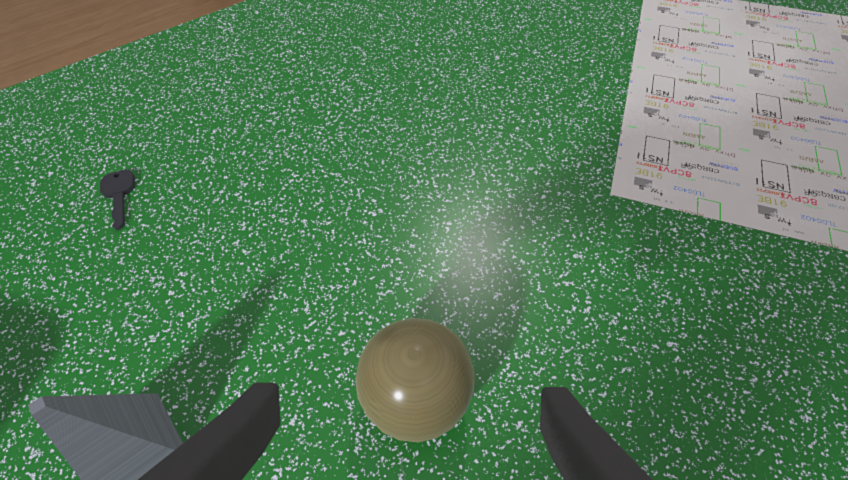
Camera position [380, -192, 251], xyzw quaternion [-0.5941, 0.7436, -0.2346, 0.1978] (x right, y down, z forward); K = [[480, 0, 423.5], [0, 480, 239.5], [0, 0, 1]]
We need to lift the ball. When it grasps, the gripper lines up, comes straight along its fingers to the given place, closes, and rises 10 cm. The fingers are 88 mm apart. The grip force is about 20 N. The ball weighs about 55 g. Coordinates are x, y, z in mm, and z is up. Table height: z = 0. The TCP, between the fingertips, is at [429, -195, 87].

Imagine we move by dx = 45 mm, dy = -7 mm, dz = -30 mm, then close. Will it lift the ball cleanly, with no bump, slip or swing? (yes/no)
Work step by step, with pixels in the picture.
Open fingertips: [308, 322] and [506, 324]
Their height above the table: 56 mm
Way in: clear.
The fingers overlap it by 7 mm from their tips.
They meet a corner or a slope.
That's too steep for friction to hold.
Answer: no

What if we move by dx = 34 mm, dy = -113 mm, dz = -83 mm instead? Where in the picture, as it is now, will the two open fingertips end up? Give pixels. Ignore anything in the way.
[525, 343] and [688, 345]

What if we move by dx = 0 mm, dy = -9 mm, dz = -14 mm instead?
[313, 411] and [556, 415]

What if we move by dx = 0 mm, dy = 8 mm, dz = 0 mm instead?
[257, 410] and [519, 415]

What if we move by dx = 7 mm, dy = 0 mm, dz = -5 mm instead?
[282, 390] and [530, 394]

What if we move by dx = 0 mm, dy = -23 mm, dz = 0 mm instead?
[346, 390] and [604, 394]
